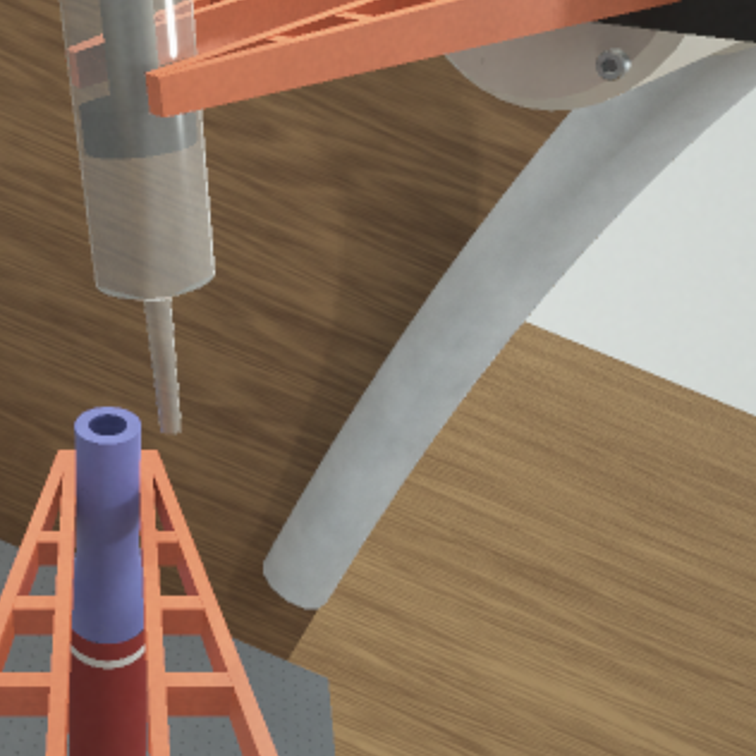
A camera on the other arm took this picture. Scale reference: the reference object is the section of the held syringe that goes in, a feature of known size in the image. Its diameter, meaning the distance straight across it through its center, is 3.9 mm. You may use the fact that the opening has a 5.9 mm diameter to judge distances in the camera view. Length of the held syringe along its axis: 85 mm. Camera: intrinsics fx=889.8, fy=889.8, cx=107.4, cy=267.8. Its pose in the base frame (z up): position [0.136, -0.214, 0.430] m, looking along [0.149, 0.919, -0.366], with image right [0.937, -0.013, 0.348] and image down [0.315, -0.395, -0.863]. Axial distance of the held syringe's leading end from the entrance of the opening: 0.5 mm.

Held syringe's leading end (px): [170, 429]
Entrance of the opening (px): [107, 424]
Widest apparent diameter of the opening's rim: 39 px
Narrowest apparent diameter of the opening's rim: 22 px
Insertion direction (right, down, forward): [0.00, 0.92, 0.39]
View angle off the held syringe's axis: 60°
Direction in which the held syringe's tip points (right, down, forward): [0.12, 0.94, 0.33]
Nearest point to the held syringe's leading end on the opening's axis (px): [107, 421]
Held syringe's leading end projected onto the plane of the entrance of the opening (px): [170, 432]
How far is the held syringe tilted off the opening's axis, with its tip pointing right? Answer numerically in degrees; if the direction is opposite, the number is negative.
7
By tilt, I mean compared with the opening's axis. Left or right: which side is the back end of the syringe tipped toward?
Left
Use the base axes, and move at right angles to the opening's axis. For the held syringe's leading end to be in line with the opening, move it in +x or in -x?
-x
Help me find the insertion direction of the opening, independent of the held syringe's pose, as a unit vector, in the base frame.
[0.35, 0.00, -0.94]
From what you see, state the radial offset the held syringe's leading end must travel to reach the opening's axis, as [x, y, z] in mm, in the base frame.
[-8.8, 2.1, -3.3]
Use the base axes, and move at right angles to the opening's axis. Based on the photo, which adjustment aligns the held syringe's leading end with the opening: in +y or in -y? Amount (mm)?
2.1 mm +y
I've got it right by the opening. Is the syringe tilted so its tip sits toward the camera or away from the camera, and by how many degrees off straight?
Tip toward the camera, 3°
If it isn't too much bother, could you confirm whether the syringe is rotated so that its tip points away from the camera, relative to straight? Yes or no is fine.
No
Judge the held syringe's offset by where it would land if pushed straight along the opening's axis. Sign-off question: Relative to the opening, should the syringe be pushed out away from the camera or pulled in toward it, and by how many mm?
Out away from the camera, 1.6 mm
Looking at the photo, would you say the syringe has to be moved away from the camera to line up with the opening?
Yes
